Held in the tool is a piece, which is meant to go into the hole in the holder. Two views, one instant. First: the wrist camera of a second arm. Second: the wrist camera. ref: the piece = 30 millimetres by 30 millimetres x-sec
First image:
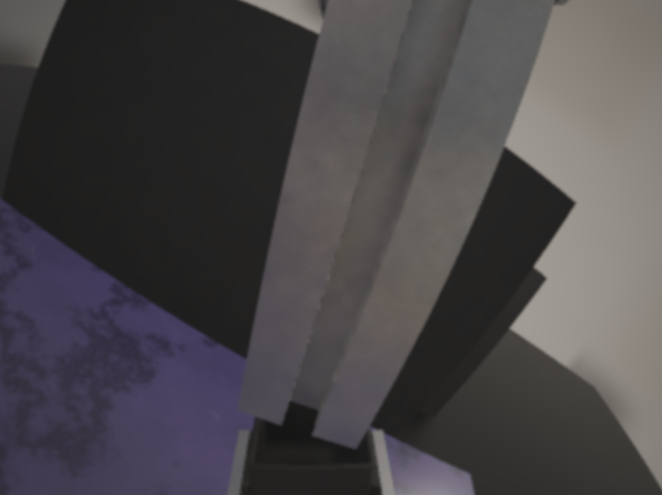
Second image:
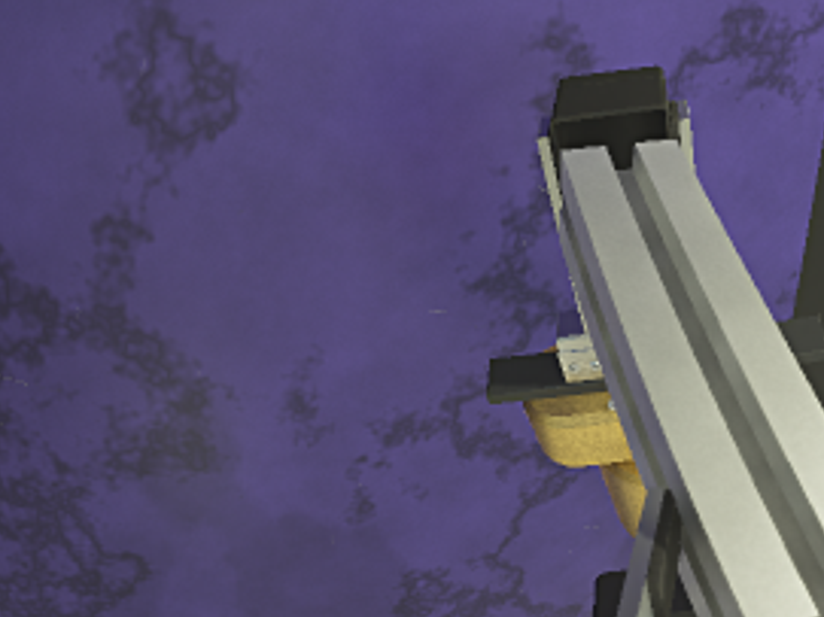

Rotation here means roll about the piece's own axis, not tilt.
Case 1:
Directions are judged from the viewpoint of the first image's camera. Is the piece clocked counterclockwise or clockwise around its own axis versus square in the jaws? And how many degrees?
Clockwise, 15°
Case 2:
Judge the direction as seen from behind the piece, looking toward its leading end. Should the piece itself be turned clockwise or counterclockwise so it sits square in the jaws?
Counterclockwise
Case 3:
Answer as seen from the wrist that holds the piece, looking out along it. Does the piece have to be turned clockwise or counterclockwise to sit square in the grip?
Counterclockwise
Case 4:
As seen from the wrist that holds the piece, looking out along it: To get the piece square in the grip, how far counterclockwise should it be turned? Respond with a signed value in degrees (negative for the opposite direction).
15
